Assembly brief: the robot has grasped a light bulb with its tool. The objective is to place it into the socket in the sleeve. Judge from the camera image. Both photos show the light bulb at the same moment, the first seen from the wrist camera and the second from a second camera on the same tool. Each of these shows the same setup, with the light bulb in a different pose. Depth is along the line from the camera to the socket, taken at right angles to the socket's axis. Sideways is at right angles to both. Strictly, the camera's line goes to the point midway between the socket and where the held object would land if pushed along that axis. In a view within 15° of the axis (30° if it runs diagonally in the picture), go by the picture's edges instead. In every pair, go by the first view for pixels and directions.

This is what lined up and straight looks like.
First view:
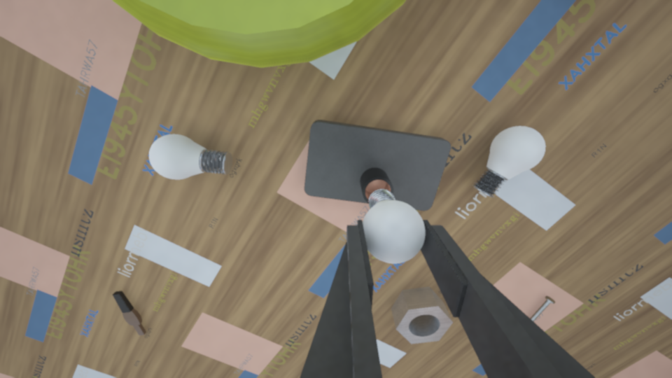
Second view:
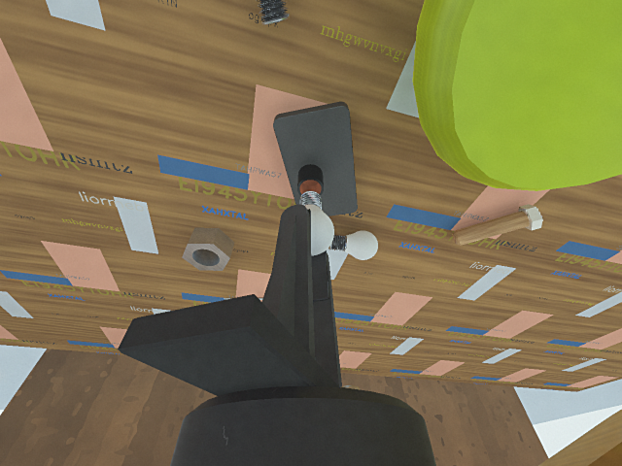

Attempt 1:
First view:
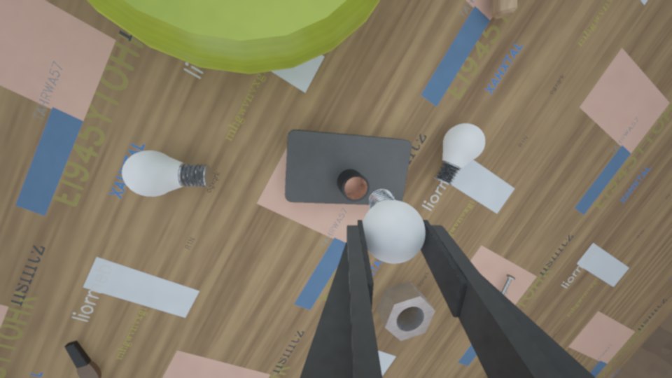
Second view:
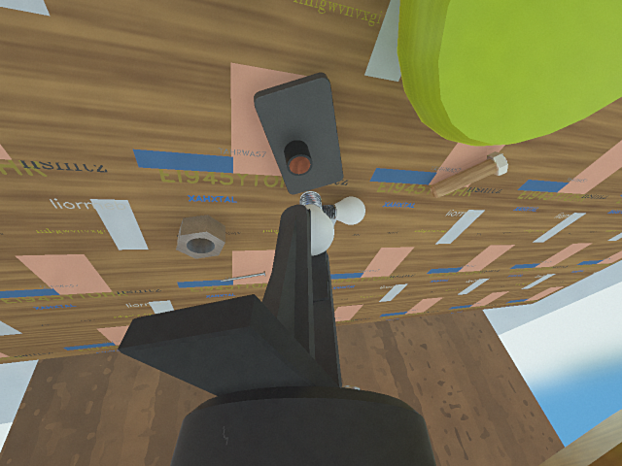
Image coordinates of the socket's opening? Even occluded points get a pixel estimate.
[355, 188]

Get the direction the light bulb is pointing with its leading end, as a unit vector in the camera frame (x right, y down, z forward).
[0.00, -0.40, 0.92]

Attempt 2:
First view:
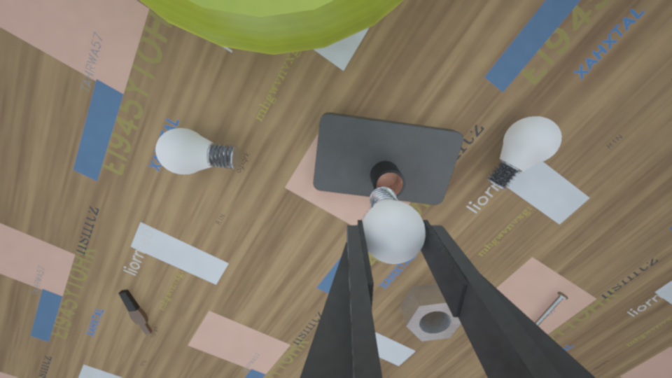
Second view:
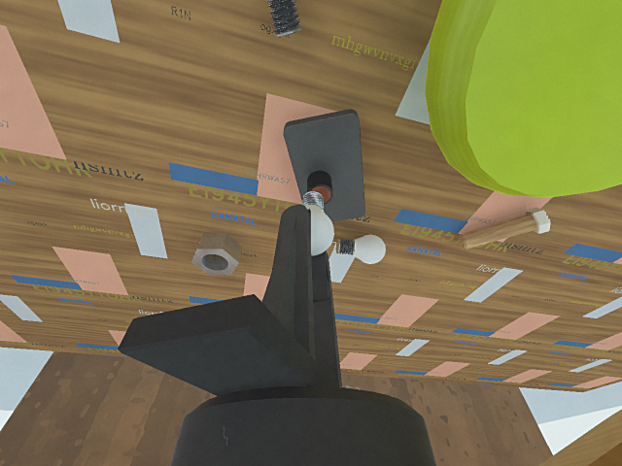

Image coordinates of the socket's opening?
[389, 184]

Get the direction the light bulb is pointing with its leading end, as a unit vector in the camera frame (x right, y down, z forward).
[0.02, -0.44, 0.90]
